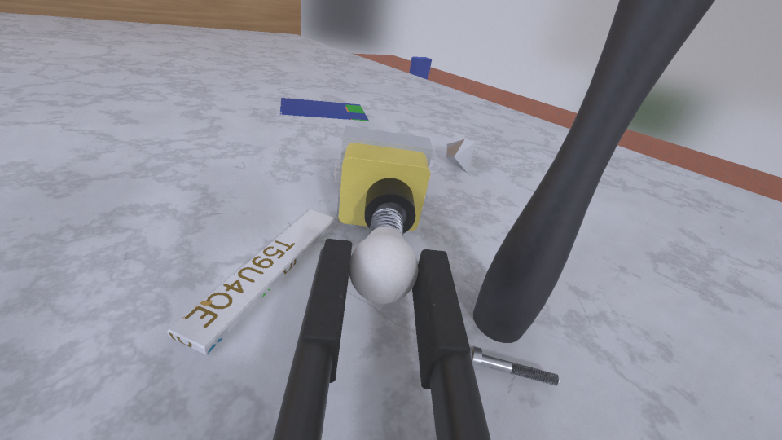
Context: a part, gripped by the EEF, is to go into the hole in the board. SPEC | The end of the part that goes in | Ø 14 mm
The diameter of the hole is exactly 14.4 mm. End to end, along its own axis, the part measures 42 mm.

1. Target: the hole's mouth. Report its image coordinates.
[390, 216]
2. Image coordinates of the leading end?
[387, 220]
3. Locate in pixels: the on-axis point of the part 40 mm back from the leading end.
[381, 290]
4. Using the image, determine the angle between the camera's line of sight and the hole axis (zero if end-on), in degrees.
34 degrees
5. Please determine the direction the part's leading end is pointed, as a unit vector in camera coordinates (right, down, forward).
[0.04, -0.58, 0.82]
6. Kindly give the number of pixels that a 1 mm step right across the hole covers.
2.3
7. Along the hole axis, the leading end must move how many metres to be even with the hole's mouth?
0.0033 m
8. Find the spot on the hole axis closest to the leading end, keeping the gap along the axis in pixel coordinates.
[390, 220]
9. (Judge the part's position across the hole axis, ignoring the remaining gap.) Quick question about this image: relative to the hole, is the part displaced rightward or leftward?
It's displaced leftward.
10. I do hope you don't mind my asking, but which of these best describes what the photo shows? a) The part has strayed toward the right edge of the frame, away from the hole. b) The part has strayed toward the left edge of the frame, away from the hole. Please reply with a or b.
b
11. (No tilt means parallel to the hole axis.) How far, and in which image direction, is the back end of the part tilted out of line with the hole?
3° to the left
